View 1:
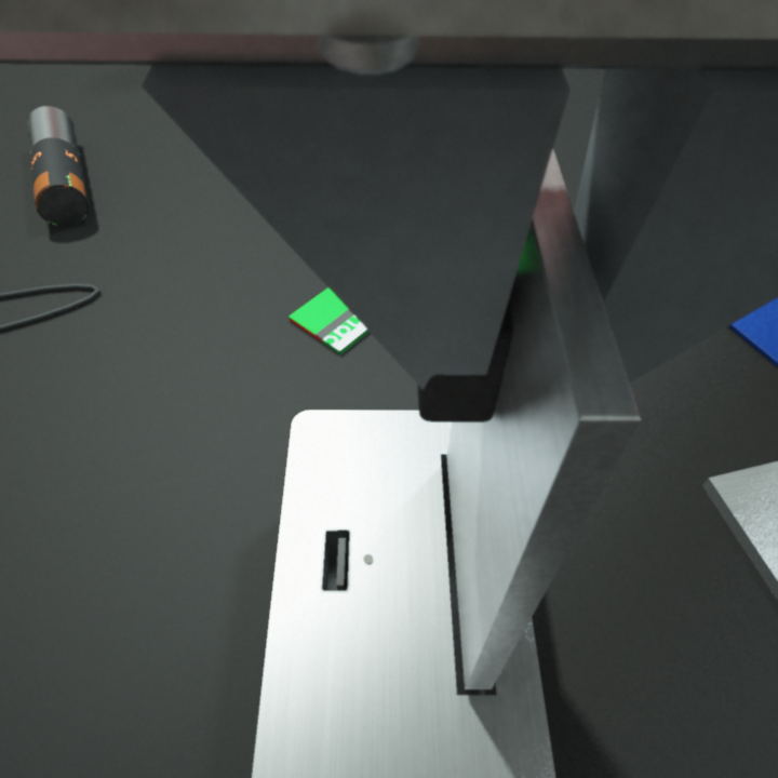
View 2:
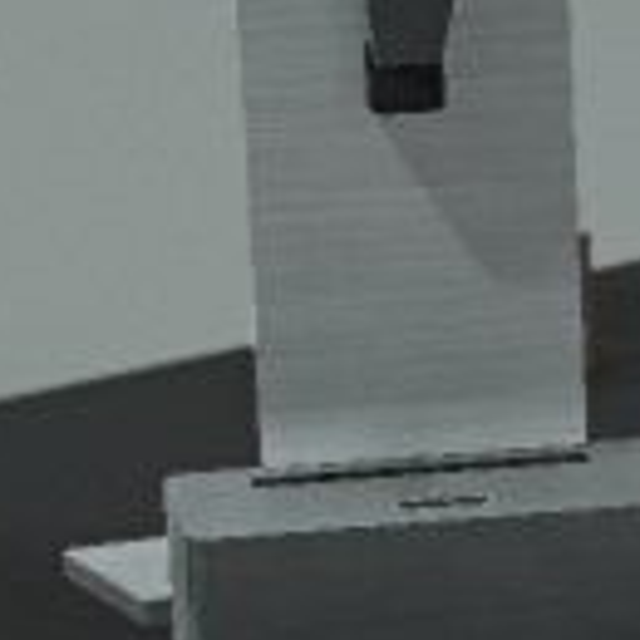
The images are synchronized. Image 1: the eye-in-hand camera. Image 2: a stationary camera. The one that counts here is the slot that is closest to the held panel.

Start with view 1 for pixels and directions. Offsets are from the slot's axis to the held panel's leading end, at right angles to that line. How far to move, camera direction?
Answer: 0.8 mm away from the camera.
